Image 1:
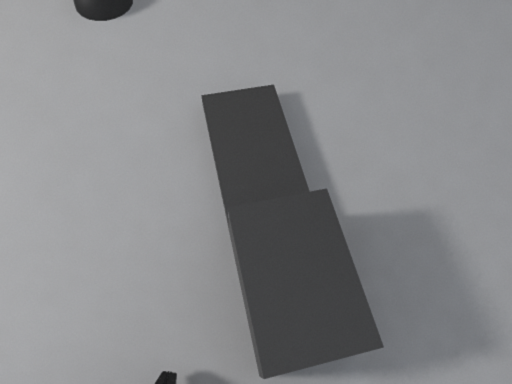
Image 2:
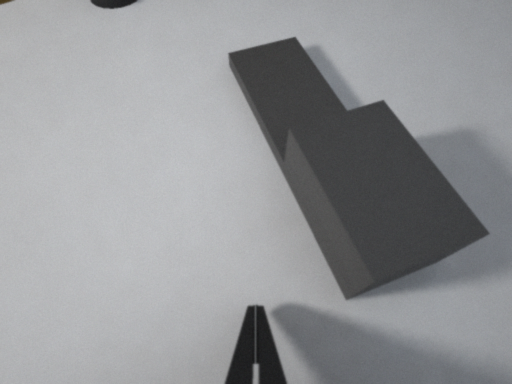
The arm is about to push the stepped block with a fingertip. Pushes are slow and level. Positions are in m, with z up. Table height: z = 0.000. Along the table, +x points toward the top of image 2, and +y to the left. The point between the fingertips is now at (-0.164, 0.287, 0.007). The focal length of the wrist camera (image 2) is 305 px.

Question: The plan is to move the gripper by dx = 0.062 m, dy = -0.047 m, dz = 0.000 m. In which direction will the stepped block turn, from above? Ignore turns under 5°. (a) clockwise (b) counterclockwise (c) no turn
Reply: b

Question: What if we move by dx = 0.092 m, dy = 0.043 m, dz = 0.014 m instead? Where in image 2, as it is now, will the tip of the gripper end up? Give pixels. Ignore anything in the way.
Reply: (175, 120)
